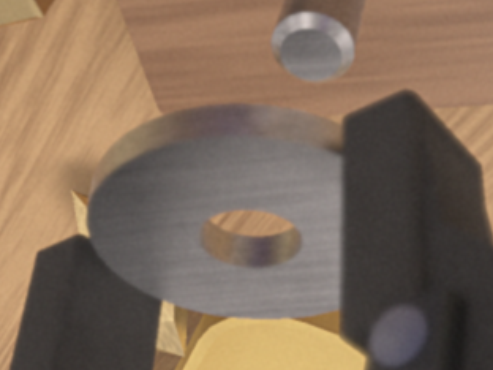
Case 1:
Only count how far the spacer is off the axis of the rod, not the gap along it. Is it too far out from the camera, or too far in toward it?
Too far out from the camera, 3 mm.
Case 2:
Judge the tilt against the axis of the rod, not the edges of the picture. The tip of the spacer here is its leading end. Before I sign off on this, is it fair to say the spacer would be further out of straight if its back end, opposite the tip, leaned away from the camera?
Yes
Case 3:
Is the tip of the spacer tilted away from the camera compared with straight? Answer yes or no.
no
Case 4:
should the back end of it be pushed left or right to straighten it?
left
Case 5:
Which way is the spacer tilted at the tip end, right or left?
Left
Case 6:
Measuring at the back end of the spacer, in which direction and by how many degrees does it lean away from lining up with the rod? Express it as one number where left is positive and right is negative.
-9°
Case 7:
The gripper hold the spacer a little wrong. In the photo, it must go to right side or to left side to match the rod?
Right side
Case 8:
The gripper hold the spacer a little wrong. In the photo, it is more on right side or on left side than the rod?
Left side
